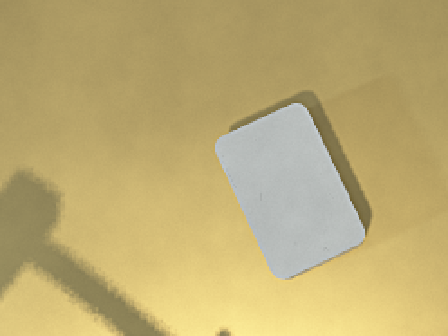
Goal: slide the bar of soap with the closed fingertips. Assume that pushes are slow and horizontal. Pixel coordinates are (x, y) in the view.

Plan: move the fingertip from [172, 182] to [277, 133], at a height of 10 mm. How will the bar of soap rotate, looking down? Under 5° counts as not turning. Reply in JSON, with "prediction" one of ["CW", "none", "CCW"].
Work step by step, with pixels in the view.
In the view, it goes mostly right.
The center of mass is at [291, 193].
The push's line passes above the center of mass.
Pushing right, above the center of mass, turns it clockwise.
Answer: {"prediction": "CW"}
